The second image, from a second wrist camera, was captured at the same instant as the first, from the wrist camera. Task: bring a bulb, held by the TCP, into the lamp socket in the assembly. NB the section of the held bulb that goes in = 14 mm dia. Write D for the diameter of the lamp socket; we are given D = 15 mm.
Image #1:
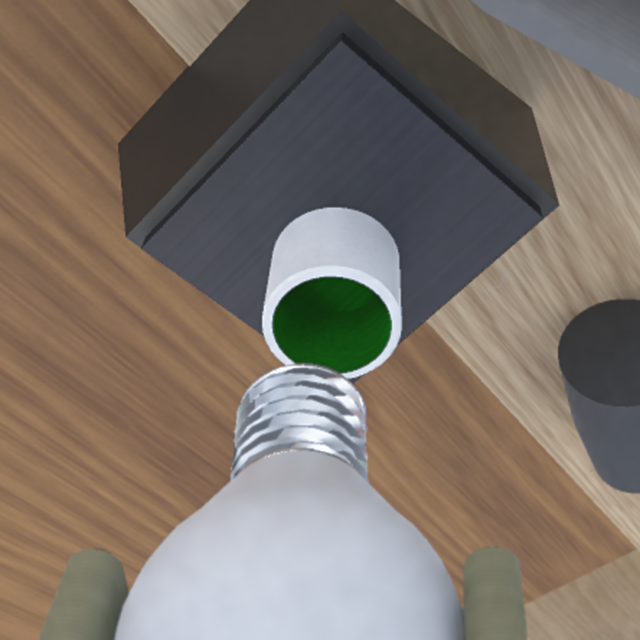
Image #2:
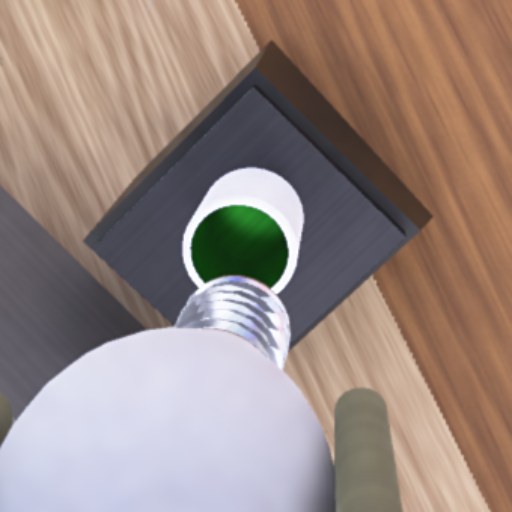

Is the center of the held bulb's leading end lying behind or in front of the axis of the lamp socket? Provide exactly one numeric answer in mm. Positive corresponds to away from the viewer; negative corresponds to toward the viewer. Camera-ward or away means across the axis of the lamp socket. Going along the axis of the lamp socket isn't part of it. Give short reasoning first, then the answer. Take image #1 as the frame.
Image #1: leading end at [302, 411], lamp socket at [332, 326]
Image #2: leading end at [237, 324], lamp socket at [239, 252]
Let g be the gap along the axis, d the offset away from image #1's camera, and s the offset to the right in image #1
s ≈ -2.7 mm
In image #1 it looks 9.3 mm out along the axis: 0.58 g + 0.81 d + 0.01 s = 9.3
In image #2 it looks 8.3 mm out along the axis: 0.41 g - 0.89 d + 0.21 s = 8.3
Solving: g = 18.3 mm, d = -1.6 mm
Answer: -1.6

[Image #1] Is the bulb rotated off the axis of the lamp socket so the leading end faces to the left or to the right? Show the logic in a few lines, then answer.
Leading end at [302, 411]
20 mm back along its center line: [297, 554]
If it were straight, that would be at [288, 555]
The difference has a component of 8.5 px to the right
At about 10.99 px/mm, that's 8.5 / 10.99 = 0.8 mm
Its rear end leans asin(0.8 / 20) = 2° that way, so its leading end points to the left
Answer: Left
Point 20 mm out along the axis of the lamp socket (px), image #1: [325, 435]
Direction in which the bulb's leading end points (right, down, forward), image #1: [-0.07, -0.48, 0.87]
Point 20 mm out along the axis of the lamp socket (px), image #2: [215, 316]
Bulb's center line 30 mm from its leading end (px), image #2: [169, 501]
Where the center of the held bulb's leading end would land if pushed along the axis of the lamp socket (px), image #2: [255, 264]
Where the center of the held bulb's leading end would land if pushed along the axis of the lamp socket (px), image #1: [311, 314]
